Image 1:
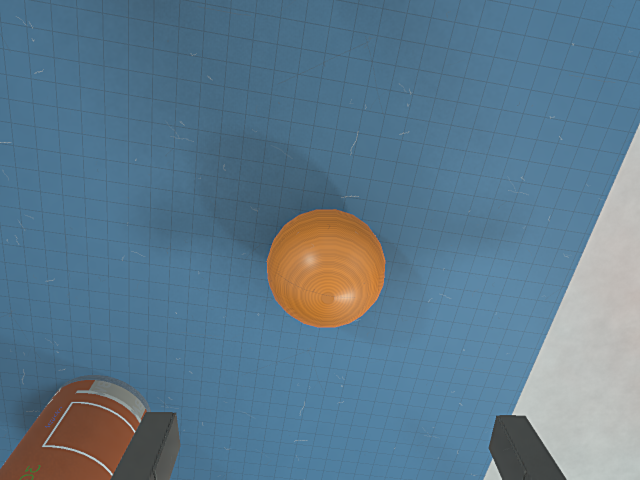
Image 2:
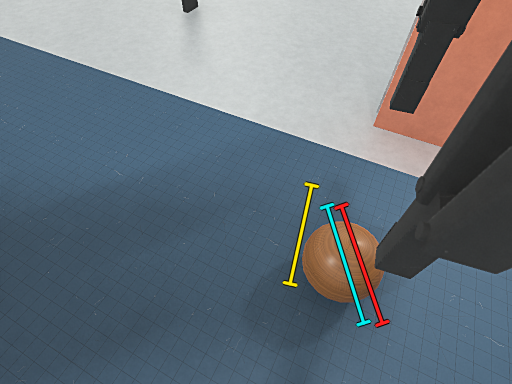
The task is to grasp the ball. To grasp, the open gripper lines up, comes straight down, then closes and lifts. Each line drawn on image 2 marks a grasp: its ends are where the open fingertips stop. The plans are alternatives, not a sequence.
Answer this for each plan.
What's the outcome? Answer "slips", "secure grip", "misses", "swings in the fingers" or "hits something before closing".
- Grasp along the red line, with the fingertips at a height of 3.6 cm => secure grip
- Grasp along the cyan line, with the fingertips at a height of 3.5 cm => secure grip
